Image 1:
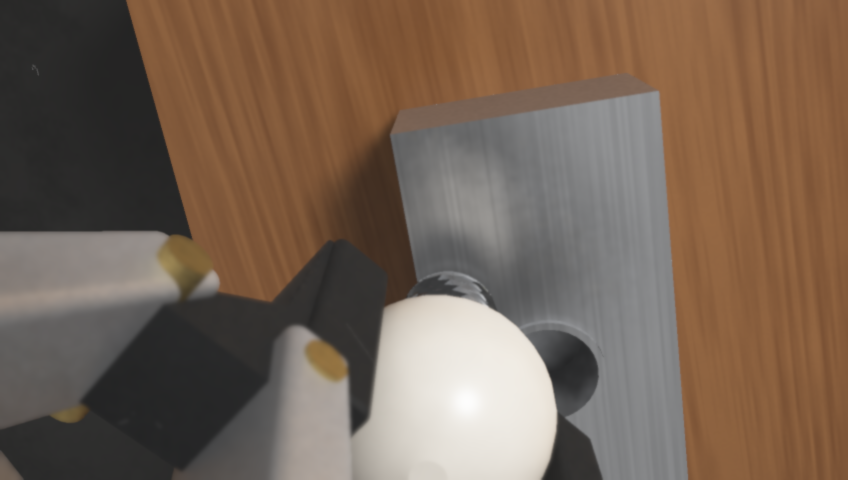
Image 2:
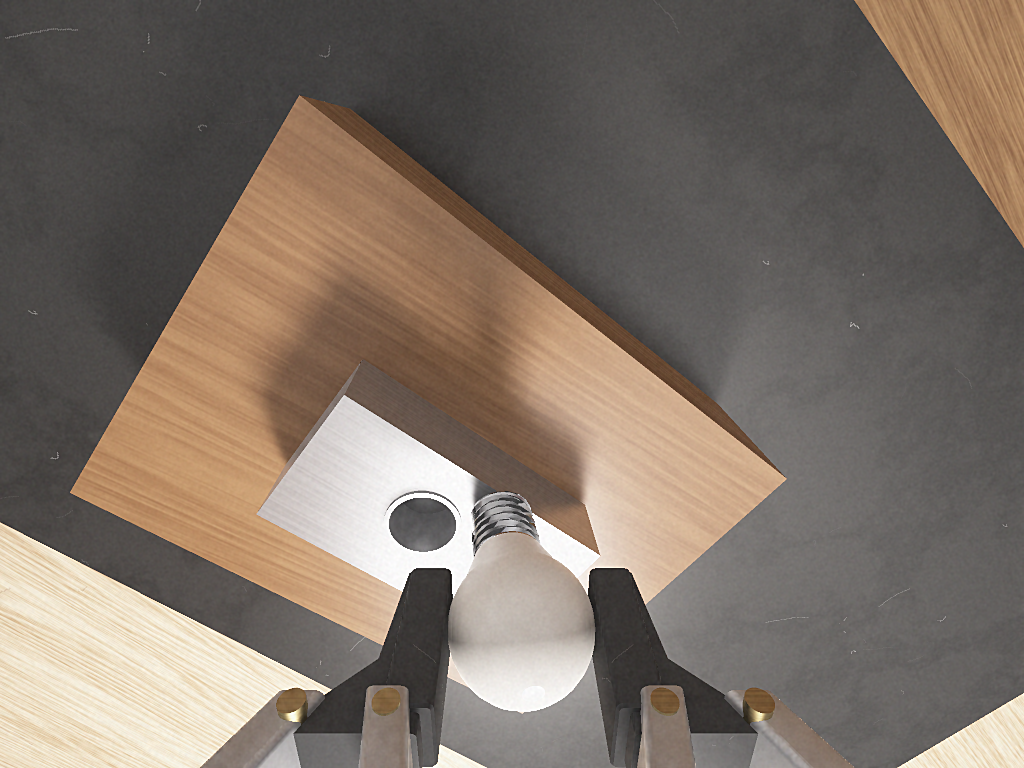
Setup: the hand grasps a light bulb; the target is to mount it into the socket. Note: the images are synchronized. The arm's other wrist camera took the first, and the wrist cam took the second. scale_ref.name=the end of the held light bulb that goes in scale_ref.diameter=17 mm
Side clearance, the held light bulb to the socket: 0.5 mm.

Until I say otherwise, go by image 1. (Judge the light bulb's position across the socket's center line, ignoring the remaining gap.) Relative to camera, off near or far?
Near
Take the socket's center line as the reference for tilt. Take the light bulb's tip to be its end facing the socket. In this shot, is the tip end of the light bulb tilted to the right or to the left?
It's tilted to the right.
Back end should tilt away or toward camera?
away
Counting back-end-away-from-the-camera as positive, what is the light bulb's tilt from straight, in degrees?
-4 degrees
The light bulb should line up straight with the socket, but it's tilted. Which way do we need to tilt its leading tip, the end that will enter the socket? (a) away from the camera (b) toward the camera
b
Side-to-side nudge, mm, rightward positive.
16 mm
